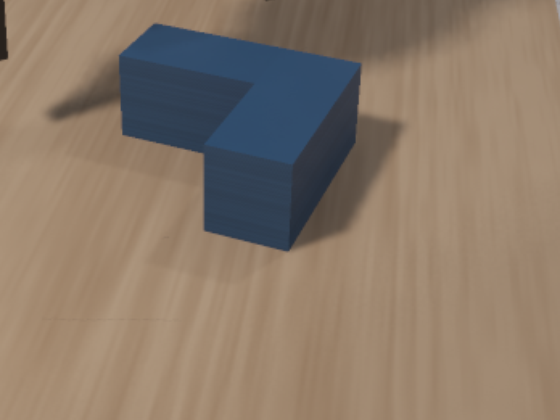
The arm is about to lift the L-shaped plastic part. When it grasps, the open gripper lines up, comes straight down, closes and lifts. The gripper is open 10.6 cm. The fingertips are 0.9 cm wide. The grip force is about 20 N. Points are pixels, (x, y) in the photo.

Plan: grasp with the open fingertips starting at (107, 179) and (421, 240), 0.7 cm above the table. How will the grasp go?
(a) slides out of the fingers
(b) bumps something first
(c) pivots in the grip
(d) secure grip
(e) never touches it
d
